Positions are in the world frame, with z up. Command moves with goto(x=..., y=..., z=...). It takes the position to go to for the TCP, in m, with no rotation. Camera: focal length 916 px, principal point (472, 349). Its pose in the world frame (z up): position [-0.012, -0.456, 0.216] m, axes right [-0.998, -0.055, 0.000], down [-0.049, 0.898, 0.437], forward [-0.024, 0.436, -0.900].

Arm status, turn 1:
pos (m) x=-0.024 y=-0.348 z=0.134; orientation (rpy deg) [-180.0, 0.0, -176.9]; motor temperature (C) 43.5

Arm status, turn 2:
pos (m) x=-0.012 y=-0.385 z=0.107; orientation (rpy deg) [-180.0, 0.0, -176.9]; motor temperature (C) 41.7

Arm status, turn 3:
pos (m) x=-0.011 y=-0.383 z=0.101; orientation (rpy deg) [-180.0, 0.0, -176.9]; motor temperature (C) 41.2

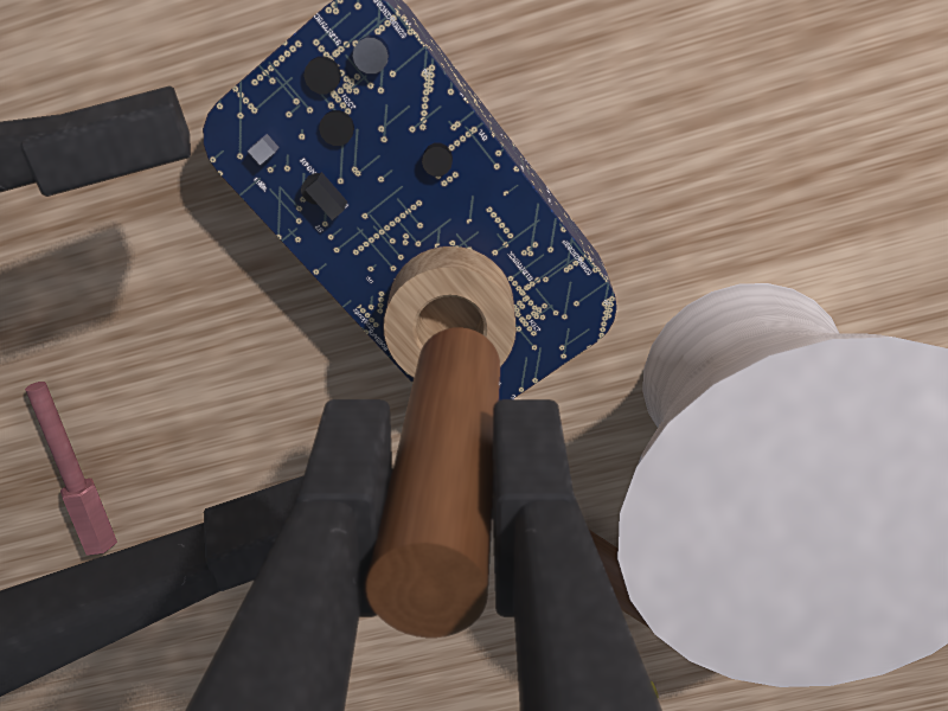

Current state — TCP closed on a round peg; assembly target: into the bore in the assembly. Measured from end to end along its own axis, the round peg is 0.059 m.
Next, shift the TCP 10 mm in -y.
goto(x=-0.011, y=-0.393, z=0.101)

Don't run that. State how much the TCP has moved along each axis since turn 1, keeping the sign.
x=0.013 y=-0.035 z=-0.033

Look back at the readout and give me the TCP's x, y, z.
x=-0.011 y=-0.383 z=0.101
